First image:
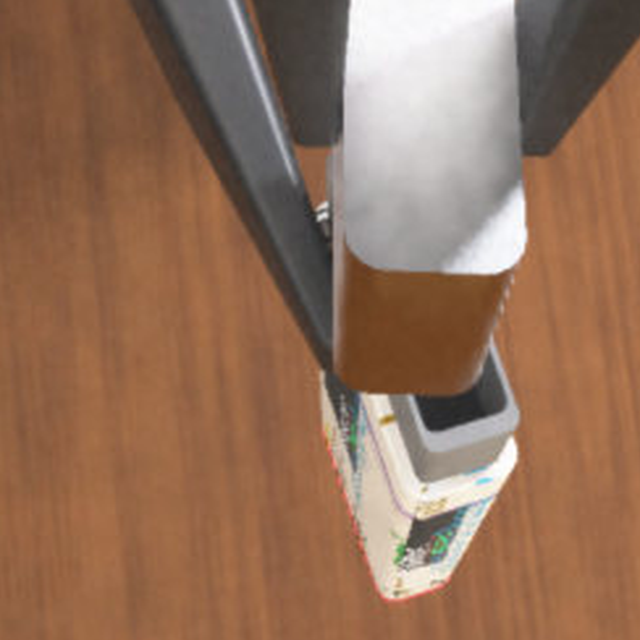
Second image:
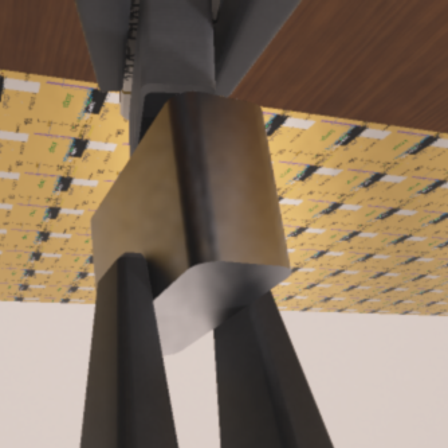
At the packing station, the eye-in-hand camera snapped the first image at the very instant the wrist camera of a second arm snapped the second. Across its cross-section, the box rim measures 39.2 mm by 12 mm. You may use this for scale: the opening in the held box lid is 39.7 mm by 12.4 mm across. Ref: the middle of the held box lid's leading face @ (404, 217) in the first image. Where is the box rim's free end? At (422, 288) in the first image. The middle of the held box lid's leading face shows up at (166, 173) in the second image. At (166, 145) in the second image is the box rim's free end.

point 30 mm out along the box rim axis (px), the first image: (442, 170)
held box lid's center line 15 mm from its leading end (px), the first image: (417, 137)
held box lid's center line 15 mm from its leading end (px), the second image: (175, 251)
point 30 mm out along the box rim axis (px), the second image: (169, 301)
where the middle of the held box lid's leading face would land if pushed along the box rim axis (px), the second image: (165, 130)
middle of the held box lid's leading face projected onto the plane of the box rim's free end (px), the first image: (401, 247)
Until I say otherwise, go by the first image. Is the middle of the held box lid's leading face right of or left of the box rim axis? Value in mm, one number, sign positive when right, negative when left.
-3.2
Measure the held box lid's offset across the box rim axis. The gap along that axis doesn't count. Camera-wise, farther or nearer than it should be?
Farther
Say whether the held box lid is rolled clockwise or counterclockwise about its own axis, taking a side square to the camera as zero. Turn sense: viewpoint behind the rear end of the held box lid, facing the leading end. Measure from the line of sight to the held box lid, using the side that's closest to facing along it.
counterclockwise
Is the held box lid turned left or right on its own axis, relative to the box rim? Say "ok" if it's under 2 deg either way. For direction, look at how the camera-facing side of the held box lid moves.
left
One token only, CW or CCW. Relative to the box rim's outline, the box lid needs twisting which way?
CCW
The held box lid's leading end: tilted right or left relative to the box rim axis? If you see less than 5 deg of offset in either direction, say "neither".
neither
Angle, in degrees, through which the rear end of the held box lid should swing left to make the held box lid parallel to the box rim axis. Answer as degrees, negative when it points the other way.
1
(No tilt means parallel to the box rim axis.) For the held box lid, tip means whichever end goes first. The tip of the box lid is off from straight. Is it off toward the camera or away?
toward
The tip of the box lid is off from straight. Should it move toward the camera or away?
away
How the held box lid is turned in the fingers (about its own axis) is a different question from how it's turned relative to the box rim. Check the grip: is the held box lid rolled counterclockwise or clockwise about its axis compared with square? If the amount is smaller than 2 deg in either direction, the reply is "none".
none
